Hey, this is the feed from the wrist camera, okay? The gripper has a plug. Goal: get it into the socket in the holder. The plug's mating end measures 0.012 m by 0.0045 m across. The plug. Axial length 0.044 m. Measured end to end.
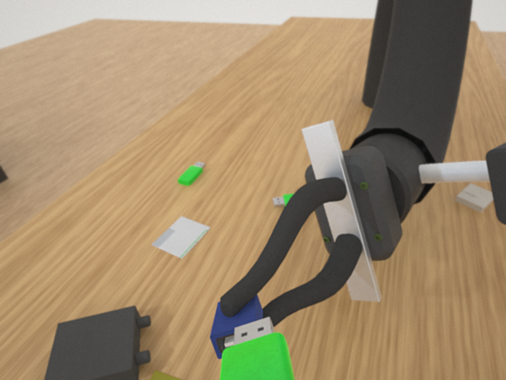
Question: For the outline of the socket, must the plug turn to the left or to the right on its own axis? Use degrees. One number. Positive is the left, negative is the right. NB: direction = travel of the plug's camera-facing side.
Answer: 0
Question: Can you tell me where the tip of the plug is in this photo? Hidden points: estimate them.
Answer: (254, 328)
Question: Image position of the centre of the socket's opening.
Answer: (236, 341)
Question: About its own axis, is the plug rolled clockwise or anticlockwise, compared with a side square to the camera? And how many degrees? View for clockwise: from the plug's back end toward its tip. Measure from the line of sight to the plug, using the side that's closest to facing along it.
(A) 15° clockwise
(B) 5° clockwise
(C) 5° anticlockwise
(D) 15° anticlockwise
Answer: D
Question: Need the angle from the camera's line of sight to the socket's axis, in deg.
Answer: 35
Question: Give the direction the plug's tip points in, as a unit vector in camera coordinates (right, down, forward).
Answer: [-0.04, -0.14, 0.99]
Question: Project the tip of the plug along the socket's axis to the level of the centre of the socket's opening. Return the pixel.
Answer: (254, 311)
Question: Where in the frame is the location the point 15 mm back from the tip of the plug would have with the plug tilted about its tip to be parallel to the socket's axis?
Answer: (253, 359)
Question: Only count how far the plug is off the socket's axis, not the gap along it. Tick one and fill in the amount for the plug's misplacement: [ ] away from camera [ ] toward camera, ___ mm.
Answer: Toward camera, 12 mm
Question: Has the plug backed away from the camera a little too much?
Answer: No
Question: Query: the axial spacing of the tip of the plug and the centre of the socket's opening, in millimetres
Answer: 10
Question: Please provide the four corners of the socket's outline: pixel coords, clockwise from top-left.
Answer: (217, 339), (251, 330), (255, 342), (222, 352)
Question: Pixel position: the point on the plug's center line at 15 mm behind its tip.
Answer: (255, 357)
